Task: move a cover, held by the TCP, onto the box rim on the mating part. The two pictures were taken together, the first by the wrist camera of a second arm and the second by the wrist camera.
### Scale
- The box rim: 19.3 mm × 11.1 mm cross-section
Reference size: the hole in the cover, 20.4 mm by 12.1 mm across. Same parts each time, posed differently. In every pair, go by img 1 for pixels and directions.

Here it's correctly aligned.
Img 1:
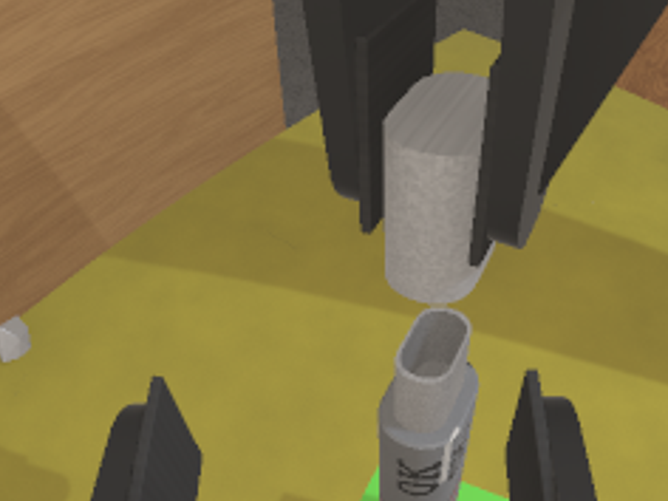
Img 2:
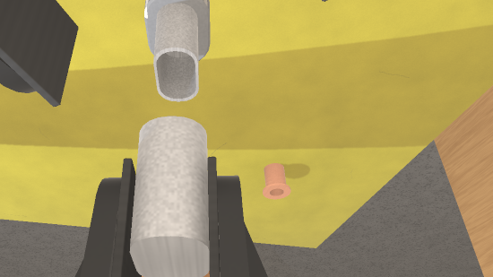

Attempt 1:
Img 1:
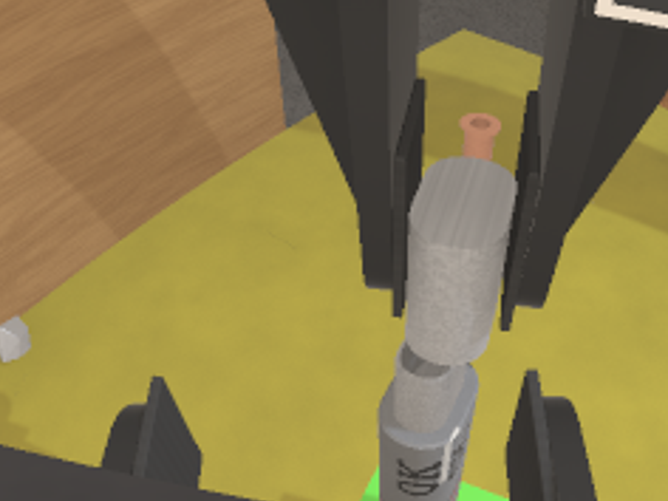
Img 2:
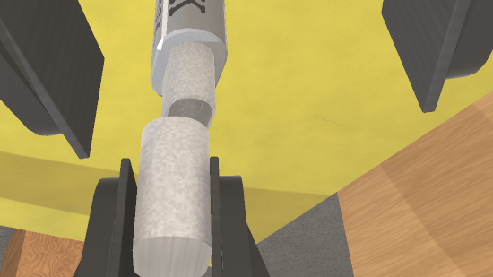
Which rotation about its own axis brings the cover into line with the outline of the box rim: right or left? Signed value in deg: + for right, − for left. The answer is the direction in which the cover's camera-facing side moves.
-8
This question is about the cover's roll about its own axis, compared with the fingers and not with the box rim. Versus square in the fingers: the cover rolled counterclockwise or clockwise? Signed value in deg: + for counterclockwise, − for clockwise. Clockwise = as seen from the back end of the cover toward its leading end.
-7
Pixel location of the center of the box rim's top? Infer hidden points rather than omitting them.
(434, 343)
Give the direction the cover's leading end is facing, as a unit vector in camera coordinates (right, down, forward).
[0.00, 0.59, 0.81]
